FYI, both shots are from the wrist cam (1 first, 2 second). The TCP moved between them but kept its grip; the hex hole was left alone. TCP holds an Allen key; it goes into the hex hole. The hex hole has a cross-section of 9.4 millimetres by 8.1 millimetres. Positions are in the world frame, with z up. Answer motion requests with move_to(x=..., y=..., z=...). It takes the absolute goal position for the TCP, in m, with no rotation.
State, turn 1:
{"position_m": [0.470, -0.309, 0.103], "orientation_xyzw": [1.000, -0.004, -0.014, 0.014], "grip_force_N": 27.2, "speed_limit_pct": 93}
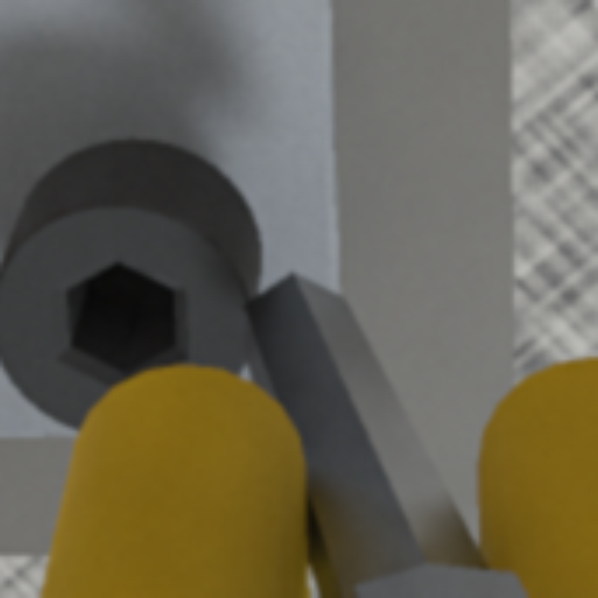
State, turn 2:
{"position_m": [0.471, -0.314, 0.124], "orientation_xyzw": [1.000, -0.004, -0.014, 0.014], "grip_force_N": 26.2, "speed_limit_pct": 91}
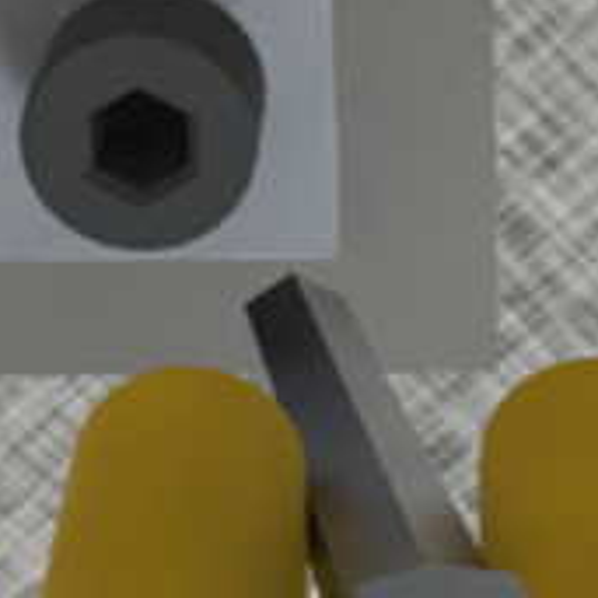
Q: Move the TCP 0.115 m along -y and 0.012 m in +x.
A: move_to(x=0.483, y=-0.429, z=0.124)
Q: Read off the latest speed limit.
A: 91%
